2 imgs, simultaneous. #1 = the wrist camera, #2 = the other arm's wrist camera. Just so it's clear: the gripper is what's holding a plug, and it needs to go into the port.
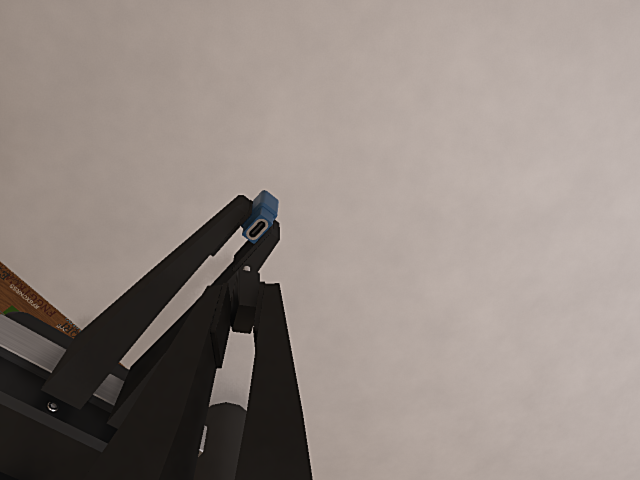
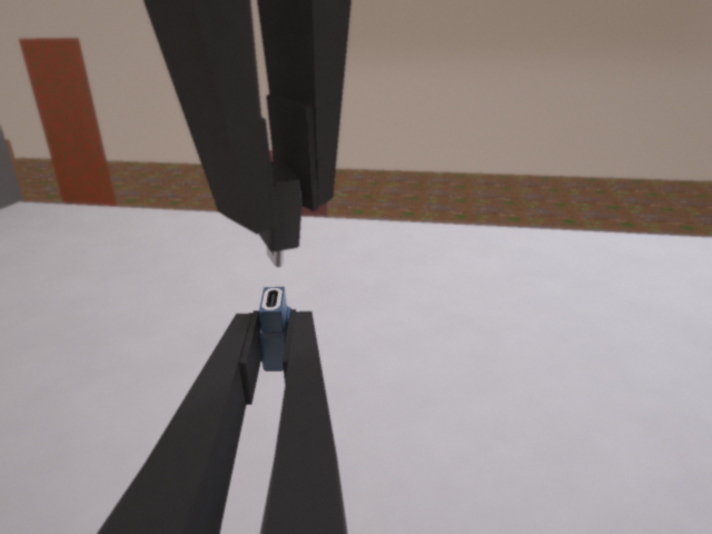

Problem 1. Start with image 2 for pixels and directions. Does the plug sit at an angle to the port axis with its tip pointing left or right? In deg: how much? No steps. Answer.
7 degrees left
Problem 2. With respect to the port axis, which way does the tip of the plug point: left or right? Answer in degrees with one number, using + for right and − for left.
-7
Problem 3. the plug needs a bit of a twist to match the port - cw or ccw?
cw
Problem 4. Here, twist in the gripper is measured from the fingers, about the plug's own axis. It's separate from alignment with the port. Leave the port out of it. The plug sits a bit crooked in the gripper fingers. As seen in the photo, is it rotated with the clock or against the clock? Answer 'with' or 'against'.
with
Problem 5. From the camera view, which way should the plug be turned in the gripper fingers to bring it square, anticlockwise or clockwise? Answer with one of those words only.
anticlockwise
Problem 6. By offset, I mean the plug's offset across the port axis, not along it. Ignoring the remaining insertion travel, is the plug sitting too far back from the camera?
No.
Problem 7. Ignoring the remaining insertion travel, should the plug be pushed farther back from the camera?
Yes.
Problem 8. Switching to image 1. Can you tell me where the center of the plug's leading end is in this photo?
(245, 274)
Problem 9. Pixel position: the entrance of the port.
(257, 229)
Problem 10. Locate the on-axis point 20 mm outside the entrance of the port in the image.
(252, 253)
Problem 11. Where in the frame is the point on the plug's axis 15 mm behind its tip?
(245, 299)
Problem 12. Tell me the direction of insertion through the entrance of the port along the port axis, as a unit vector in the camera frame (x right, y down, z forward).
[-0.04, -0.46, 0.89]
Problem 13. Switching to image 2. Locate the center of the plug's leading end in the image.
(274, 259)
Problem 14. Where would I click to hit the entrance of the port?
(272, 298)
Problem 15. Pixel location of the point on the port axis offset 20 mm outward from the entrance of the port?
(264, 242)
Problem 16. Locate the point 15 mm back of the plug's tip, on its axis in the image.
(276, 209)
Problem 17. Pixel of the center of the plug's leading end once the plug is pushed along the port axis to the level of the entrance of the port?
(281, 317)
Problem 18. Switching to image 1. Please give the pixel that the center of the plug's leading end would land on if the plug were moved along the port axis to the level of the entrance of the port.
(250, 249)
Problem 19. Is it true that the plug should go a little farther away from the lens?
No
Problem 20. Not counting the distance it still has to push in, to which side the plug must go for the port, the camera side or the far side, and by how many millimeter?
To the camera side, 9.9 mm.
